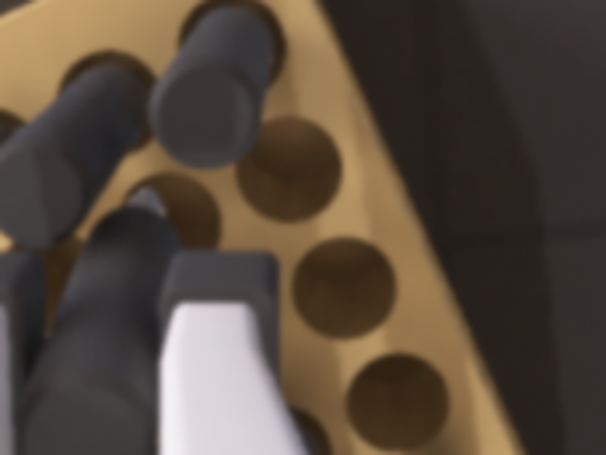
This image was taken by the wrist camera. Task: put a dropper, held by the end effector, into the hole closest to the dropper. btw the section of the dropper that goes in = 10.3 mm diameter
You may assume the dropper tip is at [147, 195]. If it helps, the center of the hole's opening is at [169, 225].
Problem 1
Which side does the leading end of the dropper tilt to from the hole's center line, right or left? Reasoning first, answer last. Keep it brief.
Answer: Leading end at [147, 195]
50 mm back along its center line: [129, 269]
If it were straight, that would be at [112, 268]
The difference has a component of 16.5 px right
At about 9.17 px/mm, that's 16.5 / 9.17 = 1.8 mm
Its back end leans asin(1.8 / 50) = 2° that way, so its leading end points left
Final answer: Left
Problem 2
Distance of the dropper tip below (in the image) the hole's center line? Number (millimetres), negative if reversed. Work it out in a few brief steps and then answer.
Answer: Leading end at [147, 195], hole at [169, 225]
Gap along the axis ≈ 7.0 mm
Pushed straight in, it lands at [151, 187]
Its miss has a component of 38.1 px up in the image
Scale that way ≈ 7.14 px/mm
Offset = 38.1 / 7.14 = 5.3 mm
Final answer: -5.3
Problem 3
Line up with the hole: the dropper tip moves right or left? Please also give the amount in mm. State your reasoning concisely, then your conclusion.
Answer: Leading end at [147, 195], hole at [169, 225]
Gap along the axis ≈ 7.0 mm
Pushed straight in, it lands at [151, 187]
Its miss has a component of 16.6 px left
Scale that way ≈ 7.21 px/mm
Offset = 16.6 / 7.21 = 2.3 mm
Final answer: Right, 2.3 mm
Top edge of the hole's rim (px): [168, 171]
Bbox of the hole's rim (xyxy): [115, 172, 222, 278]
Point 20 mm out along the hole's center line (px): [158, 252]
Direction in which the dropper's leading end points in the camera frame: [-0.04, -0.26, 0.97]
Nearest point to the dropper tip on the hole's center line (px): [165, 234]
